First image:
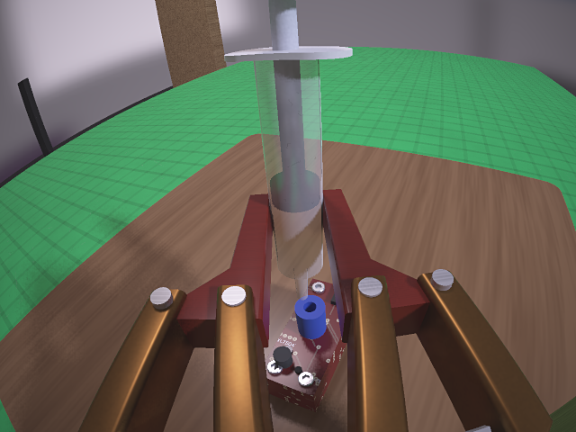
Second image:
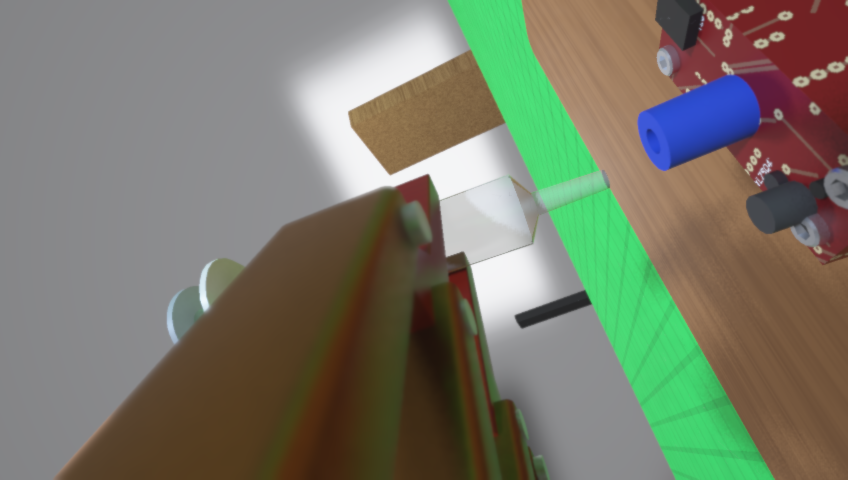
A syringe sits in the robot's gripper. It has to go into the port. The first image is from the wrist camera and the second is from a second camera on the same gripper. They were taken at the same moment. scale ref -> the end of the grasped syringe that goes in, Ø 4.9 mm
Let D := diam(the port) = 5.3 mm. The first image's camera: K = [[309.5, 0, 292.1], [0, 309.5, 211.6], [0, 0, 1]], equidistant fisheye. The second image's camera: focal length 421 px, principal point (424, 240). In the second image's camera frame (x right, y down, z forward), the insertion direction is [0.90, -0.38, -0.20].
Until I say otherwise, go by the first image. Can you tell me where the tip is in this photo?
(302, 296)
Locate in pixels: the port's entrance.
(309, 307)
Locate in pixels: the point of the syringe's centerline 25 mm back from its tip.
(299, 246)
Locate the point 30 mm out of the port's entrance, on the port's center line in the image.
(303, 254)
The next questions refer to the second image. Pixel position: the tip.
(605, 179)
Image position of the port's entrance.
(653, 141)
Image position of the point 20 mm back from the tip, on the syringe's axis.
(509, 213)
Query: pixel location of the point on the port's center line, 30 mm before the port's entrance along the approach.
(508, 201)
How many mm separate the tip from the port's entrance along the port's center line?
10.8 mm
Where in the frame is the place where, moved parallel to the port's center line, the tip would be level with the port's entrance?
(661, 156)
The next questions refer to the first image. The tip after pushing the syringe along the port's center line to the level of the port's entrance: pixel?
(304, 312)
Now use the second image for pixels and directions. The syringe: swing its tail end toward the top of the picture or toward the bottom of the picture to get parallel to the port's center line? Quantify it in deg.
3 degrees down
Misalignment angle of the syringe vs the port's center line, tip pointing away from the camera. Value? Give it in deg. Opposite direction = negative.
0
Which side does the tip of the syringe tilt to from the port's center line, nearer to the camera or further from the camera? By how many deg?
0 degrees
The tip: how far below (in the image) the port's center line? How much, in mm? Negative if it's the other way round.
3.3
